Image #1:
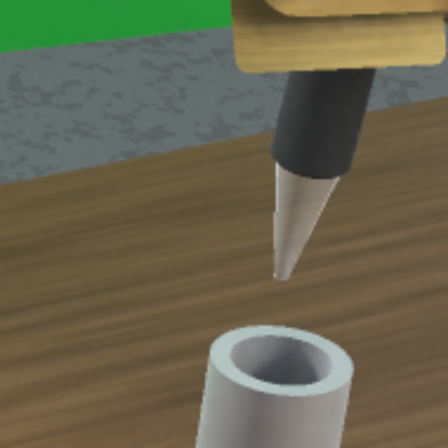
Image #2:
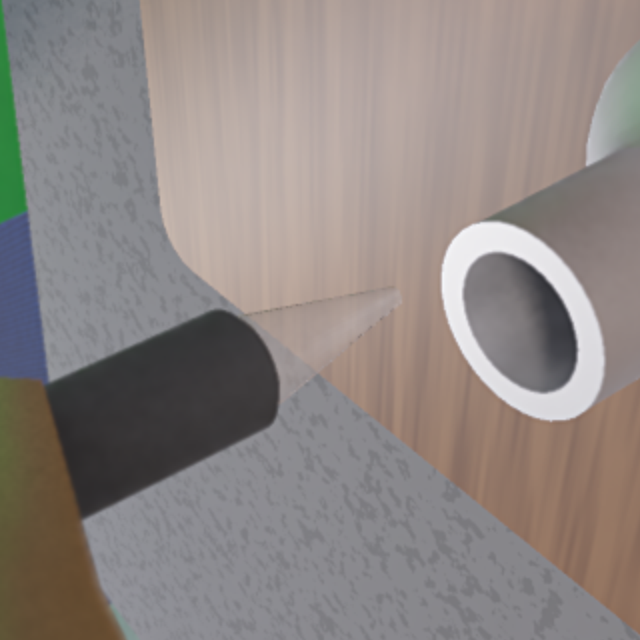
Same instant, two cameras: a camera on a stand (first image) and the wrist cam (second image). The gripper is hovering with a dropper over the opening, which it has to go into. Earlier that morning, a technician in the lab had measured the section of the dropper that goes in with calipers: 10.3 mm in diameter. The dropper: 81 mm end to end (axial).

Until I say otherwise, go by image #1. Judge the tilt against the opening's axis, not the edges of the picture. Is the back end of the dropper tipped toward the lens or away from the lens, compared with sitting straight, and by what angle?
Away from the lens, 2°

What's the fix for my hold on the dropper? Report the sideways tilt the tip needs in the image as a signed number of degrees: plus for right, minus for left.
5°

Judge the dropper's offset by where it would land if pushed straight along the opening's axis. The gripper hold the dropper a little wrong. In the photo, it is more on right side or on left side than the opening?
Left side

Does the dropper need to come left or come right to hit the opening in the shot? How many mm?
Right, 2 mm

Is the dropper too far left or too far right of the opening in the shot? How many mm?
Left, 2 mm

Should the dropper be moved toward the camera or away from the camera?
toward the camera
